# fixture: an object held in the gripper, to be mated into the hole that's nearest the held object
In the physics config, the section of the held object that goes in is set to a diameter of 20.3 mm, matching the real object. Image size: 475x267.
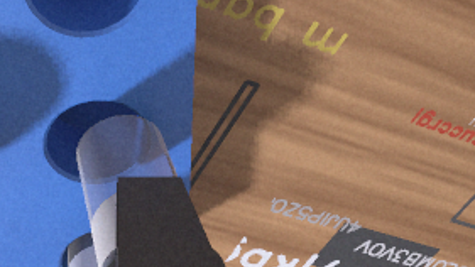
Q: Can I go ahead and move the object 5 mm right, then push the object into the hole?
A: Not yet. That move goes the wrong way. Tilt the object's back end 5 deg left, pivoting on its leading end. Move the object 5 mm left. Then guide it straight in.
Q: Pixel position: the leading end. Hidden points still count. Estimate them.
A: [119, 147]
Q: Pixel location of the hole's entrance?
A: [97, 143]
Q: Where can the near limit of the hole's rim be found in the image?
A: [91, 103]
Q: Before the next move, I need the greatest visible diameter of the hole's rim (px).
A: 101
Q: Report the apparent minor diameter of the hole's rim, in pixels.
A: 78
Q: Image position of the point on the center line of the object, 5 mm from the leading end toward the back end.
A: [123, 162]
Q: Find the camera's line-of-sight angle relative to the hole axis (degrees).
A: 40
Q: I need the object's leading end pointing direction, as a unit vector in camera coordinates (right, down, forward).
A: [-0.16, -0.54, 0.83]
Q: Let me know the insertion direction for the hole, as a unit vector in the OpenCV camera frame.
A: [-0.07, -0.54, 0.84]
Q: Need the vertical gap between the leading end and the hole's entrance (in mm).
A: 2
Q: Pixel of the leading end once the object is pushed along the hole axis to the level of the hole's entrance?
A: [118, 141]
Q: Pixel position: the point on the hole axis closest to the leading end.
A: [98, 149]
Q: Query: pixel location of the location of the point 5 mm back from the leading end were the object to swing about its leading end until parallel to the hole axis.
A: [121, 162]
